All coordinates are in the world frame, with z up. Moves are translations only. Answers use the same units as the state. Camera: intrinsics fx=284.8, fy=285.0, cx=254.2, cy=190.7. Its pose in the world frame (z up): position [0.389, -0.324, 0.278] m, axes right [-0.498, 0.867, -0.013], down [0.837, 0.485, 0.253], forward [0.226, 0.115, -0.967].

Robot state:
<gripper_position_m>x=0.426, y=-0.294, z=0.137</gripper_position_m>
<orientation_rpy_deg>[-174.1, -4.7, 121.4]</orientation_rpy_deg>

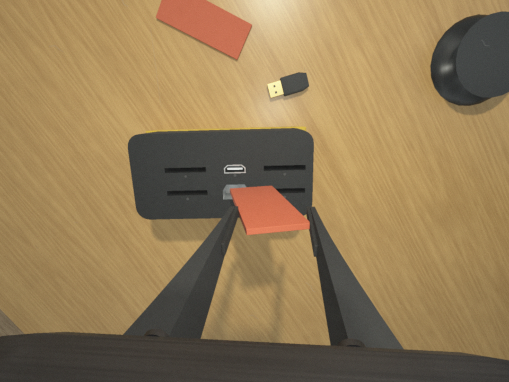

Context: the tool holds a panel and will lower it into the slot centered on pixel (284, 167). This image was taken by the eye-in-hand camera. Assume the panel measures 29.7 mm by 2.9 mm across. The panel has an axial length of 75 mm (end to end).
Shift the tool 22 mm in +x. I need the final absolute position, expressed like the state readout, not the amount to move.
x=0.448, y=-0.294, z=0.137
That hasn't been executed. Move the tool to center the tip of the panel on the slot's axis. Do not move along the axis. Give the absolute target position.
x=0.403, y=-0.279, z=0.137
